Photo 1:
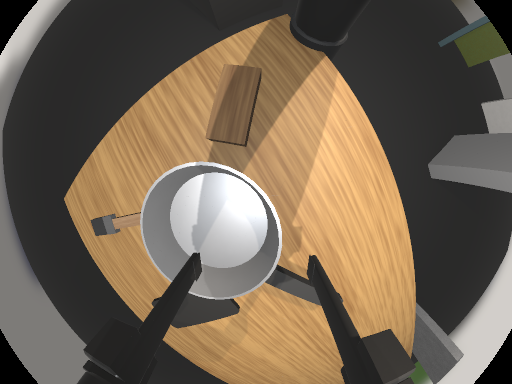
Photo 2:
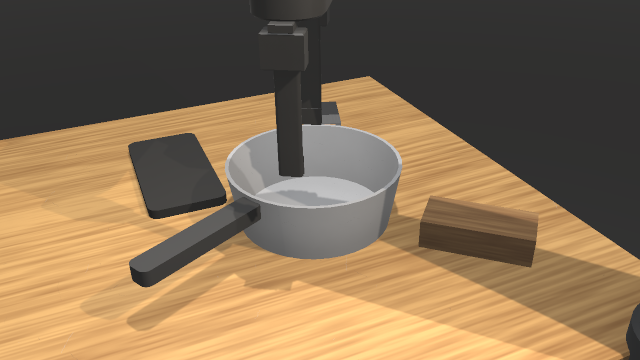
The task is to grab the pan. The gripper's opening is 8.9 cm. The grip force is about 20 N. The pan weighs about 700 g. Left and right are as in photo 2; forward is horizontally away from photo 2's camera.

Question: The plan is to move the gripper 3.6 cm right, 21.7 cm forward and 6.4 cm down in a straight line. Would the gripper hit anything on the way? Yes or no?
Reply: Yes
